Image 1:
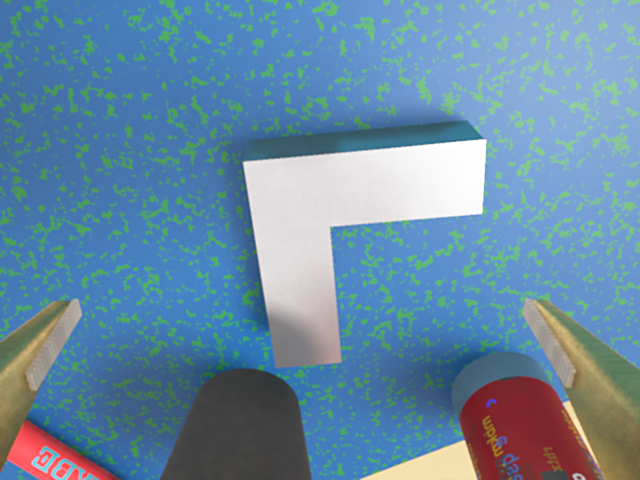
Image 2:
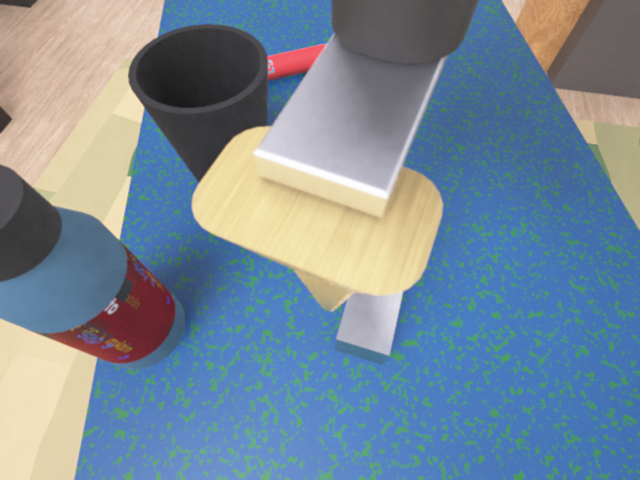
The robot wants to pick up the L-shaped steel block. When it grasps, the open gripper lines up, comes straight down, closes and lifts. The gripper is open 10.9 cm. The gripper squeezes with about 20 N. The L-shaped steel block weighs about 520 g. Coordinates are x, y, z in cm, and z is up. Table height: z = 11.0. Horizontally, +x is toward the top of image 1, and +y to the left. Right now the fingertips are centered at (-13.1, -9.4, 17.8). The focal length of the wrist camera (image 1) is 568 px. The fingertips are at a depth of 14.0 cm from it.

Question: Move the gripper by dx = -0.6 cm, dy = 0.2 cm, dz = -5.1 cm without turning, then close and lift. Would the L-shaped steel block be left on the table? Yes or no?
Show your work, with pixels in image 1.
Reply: Open fingertips: (132, 235) and (462, 235)
Their height above the table: 1.8 cm
Way in: clear.
The fingers overlap it by 0.4 cm from their tips.
Width at the pads: 2.4 cm
Once gripped, the pads press on it about 5° from head-on.
Weight: about 520 g
Center of mass: (334, 225), 1.4 cm horizontally from the middle of where it's gripped
The pads can hold that.
Answer: No

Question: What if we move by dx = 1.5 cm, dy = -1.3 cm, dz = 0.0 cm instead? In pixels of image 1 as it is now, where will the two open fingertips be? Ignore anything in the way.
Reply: (124, 254) and (587, 254)

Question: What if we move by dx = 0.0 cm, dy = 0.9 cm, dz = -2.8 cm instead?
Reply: (82, 252) and (460, 252)
